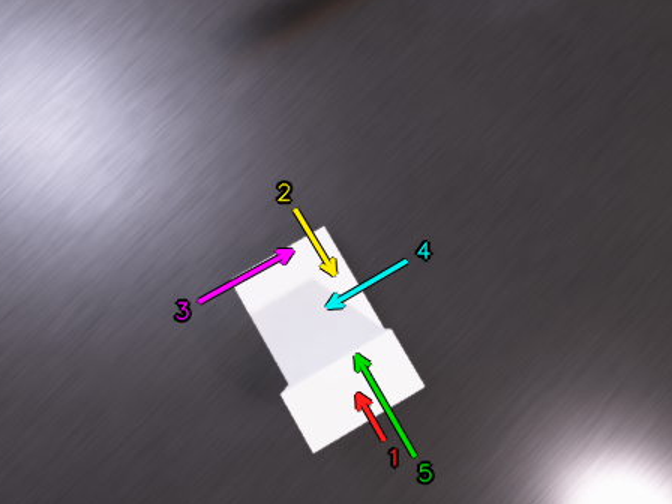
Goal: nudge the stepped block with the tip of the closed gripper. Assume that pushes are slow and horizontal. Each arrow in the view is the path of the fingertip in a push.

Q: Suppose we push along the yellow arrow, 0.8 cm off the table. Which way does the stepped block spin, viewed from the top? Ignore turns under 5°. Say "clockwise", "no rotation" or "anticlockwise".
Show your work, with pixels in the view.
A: The push goes from (295, 210) to (333, 273).
In the view, it goes mostly down.
The center of mass is at (335, 355).
The push's line passes right of the center of mass.
Pushing down, right of the center of mass, turns it clockwise.
Answer: clockwise
